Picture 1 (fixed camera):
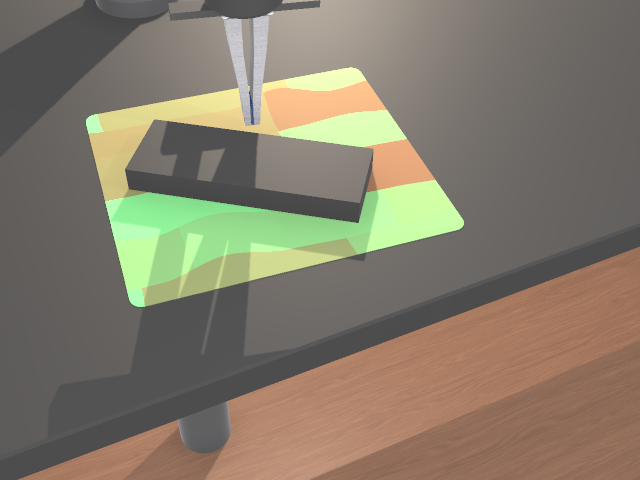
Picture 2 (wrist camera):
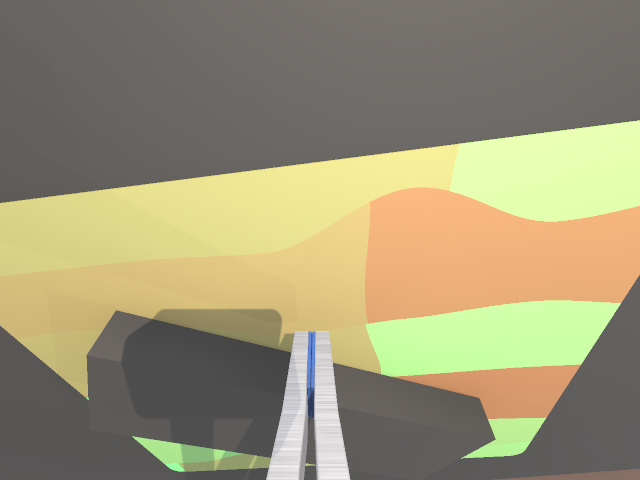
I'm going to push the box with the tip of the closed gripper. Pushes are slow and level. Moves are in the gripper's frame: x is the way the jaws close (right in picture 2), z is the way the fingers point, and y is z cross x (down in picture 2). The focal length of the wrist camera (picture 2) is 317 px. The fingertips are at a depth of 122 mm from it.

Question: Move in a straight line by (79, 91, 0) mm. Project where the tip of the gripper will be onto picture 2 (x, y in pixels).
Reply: (455, 444)

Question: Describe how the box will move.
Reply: It slides, and turns clockwise by about 15° (seen from above).
